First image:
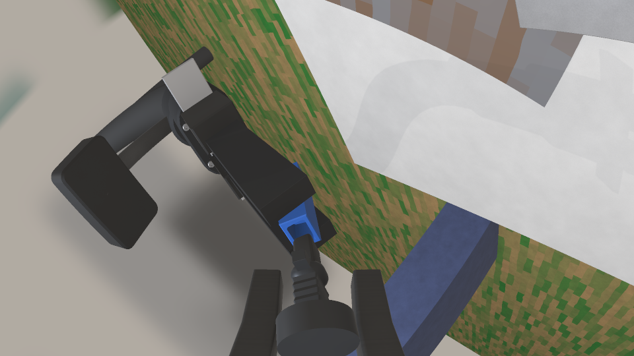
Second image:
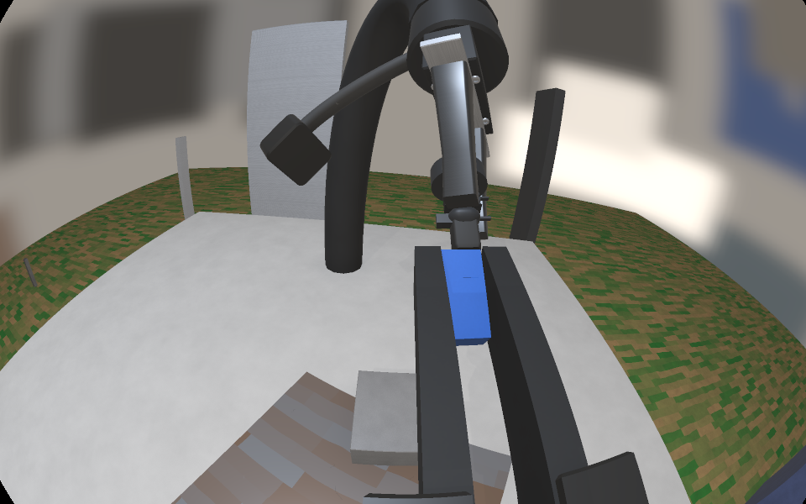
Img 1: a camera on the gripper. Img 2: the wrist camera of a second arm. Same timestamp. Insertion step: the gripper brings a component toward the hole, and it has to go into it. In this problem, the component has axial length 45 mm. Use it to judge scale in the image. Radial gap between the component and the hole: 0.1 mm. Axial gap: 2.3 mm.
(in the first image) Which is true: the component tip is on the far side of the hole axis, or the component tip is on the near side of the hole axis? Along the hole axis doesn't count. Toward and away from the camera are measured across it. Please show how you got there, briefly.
The first image: leading end at [305, 243], hole at [300, 233]
The second image: leading end at [467, 251], hole at [457, 256]
Let g be the gap along the axis, d the offset away from the first image's camera, and s the offset to the right in the first image
s ≈ 1.2 mm
In the first image it looks 4.5 mm out along the axis: 0.72 g + 0.69 d = 4.5
In the second image it looks 4.2 mm across the axis (right is positive): 1.0 d + 0.08 s = 4.2
Solving: g = 2.3 mm, d = 4.1 mm
=> far side
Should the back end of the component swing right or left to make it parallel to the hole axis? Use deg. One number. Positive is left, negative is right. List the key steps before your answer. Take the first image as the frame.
Leading end at [305, 243]
30 mm back along its center line: [313, 309]
If it were straight, that would be at [316, 308]
The difference has a component of 3.1 px left
At about 2.97 px/mm, that's 3.1 / 2.97 = 1.0 mm
Its back end leans asin(1.0 / 30) = 2° that way, so its leading end points right
=> -2
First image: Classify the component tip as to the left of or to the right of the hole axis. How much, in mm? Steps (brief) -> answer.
Leading end at [305, 243], hole at [300, 233]
Gap along the axis ≈ 2.3 mm
Pushed straight in, it lands at [305, 239]
Its miss has a component of 3.0 px right
Scale that way ≈ 2.53 px/mm
Offset = 3.0 / 2.53 = 1.2 mm
=> right, 1.2 mm
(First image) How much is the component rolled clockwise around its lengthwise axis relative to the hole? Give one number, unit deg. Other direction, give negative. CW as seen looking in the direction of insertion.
4
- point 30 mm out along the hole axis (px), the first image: [311, 296]
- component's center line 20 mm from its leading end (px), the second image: [462, 211]
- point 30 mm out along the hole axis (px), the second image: [451, 199]
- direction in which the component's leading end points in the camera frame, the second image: [0.00, 0.88, -0.48]
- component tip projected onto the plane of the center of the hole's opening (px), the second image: [468, 256]
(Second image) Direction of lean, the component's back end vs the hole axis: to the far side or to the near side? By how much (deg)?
near side, 2 degrees
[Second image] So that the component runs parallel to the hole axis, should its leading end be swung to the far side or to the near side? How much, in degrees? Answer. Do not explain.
near side, 2 degrees
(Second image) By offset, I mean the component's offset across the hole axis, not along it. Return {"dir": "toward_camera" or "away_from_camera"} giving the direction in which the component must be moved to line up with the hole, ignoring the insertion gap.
{"dir": "toward_camera"}
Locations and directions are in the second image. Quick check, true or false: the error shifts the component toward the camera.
False
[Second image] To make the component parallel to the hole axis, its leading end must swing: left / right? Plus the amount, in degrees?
0 degrees
